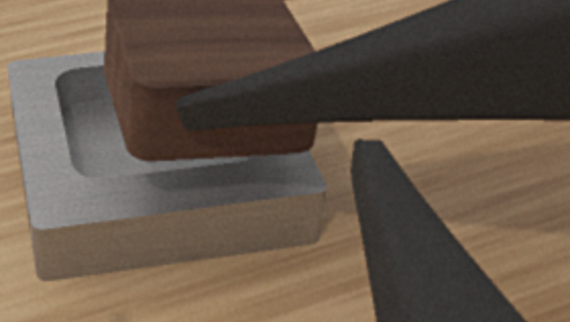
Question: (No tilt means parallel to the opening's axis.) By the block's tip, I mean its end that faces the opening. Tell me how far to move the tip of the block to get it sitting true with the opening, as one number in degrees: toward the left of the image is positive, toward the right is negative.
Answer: -4°

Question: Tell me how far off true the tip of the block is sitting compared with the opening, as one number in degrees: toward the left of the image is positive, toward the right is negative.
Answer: 4°

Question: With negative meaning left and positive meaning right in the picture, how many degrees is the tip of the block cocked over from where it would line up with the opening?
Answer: -4°

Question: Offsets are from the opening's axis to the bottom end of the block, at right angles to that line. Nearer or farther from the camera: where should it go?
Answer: farther

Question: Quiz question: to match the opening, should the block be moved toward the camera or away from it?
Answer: Away from it

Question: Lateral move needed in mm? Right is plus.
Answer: -13.4 mm

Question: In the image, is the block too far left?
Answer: No

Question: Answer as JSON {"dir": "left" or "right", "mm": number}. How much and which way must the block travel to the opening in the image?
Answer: {"dir": "left", "mm": 13.4}

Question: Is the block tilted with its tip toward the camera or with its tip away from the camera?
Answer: It's tilted 4° with its tip toward the camera.

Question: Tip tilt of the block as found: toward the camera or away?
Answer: As found, the tip is tilted 4° toward the camera.

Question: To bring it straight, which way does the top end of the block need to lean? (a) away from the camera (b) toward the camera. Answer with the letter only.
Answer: b

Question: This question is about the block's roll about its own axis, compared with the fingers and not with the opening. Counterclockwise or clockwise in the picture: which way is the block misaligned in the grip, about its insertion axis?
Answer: counterclockwise
